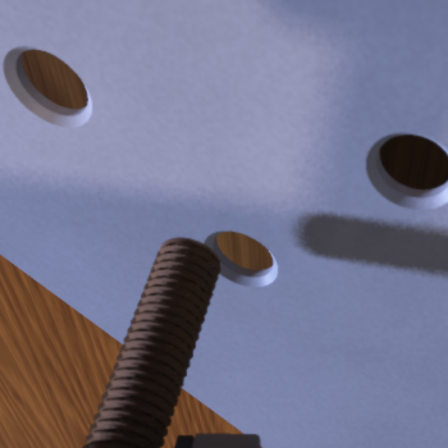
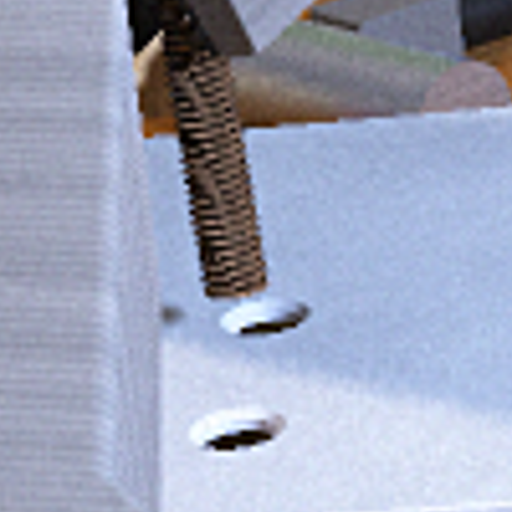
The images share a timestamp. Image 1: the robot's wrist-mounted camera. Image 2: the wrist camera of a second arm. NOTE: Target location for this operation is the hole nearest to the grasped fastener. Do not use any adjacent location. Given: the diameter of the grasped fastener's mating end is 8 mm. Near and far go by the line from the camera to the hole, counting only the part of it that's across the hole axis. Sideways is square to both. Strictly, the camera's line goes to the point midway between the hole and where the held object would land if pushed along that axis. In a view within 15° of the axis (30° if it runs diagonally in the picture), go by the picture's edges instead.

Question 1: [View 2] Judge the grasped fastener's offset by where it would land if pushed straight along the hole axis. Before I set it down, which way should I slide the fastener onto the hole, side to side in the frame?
Right
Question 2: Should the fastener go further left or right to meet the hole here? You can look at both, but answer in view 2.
right
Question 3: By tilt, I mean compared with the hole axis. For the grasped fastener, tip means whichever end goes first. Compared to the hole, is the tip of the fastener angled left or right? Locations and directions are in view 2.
Right.
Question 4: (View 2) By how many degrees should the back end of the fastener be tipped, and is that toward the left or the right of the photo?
2°, toward the right.
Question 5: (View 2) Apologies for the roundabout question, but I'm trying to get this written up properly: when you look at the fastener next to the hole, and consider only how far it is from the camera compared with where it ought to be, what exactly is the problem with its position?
It's too close to the camera
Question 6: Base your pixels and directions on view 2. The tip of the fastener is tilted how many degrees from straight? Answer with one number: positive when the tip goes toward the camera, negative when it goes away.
+7°
